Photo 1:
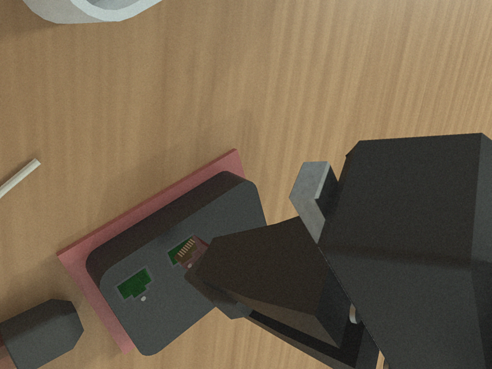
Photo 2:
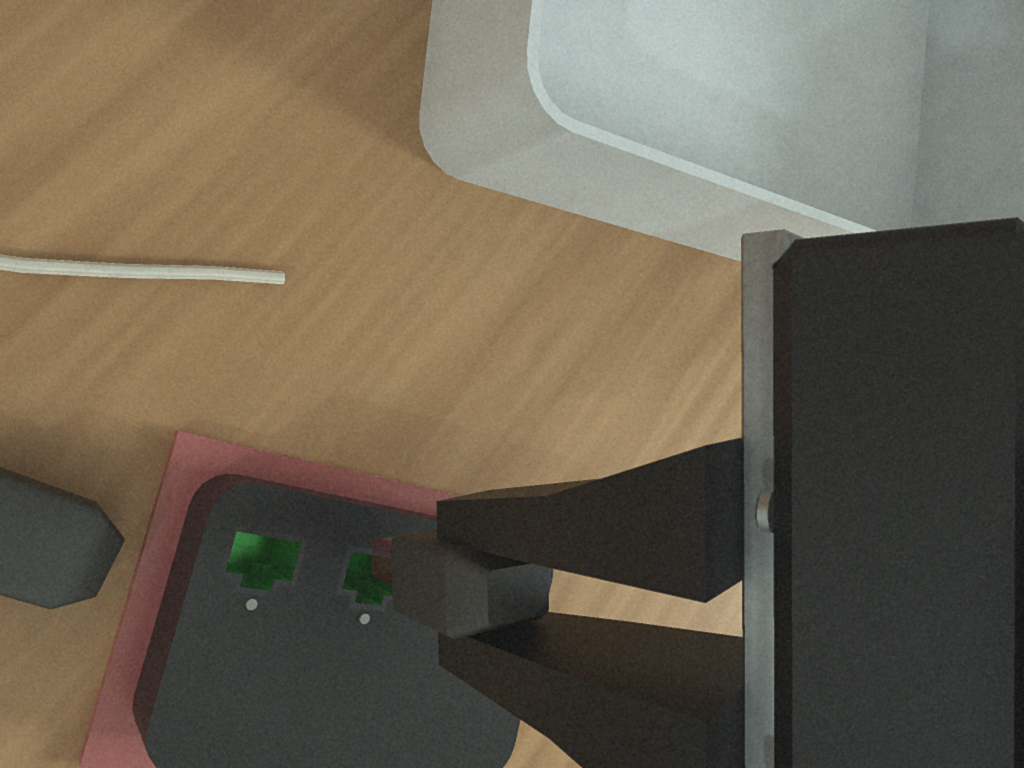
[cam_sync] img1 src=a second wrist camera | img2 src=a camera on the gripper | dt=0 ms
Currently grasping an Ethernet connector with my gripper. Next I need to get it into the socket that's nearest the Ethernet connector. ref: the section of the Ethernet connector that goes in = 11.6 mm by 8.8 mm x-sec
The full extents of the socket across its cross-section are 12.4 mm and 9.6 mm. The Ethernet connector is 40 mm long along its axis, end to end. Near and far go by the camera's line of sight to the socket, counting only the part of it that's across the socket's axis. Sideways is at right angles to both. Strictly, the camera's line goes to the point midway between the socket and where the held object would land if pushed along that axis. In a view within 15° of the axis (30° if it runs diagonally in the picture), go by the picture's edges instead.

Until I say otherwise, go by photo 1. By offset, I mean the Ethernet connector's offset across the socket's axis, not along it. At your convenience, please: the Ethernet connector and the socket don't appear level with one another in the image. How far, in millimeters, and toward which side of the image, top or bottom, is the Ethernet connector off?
Toward the top, 1.4 mm
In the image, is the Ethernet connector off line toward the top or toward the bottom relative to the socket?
Toward the top
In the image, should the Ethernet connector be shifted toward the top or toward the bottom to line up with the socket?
Toward the bottom
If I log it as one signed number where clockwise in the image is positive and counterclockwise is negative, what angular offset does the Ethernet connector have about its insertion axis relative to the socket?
-17°
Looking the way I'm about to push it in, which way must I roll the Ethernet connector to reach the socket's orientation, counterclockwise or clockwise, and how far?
Clockwise, 17°.
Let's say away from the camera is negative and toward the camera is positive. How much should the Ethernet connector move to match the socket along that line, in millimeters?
-5.9 mm
